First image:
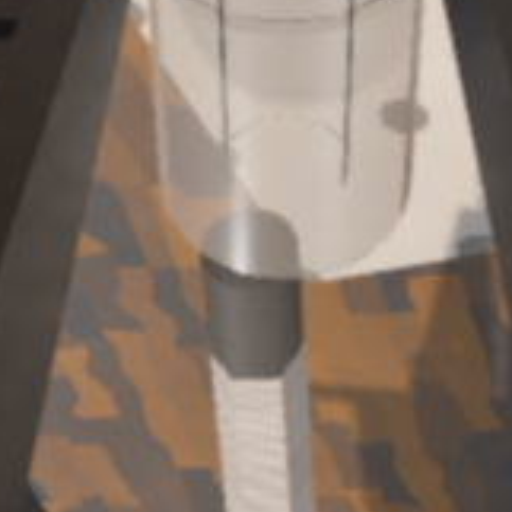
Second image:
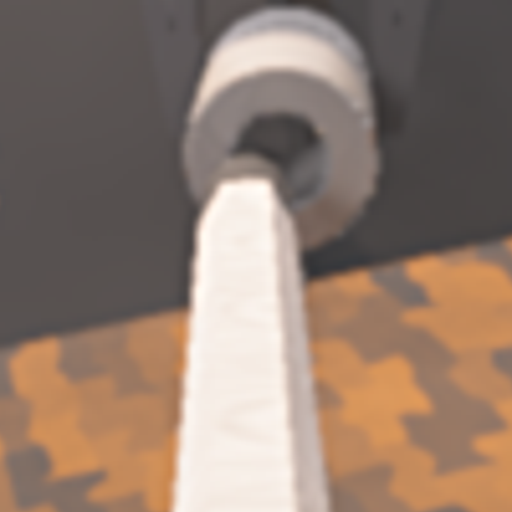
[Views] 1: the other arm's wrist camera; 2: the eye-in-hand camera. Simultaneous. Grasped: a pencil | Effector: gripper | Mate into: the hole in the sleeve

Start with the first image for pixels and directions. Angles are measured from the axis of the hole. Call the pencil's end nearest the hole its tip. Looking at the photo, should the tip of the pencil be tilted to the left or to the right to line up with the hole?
To the right.
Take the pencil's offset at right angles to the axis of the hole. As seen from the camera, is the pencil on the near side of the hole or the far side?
far
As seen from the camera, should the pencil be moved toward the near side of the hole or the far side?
near
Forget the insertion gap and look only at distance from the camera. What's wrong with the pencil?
Too far from the camera.
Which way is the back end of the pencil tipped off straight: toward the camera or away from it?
The back end is tipped toward the camera.
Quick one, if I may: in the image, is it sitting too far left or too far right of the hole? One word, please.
left
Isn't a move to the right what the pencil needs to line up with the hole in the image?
Yes
